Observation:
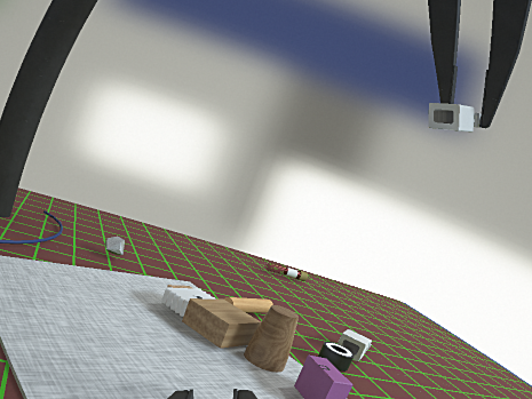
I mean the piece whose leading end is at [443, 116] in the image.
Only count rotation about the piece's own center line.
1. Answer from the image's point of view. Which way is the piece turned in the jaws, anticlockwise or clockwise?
anticlockwise
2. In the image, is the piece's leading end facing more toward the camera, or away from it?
toward
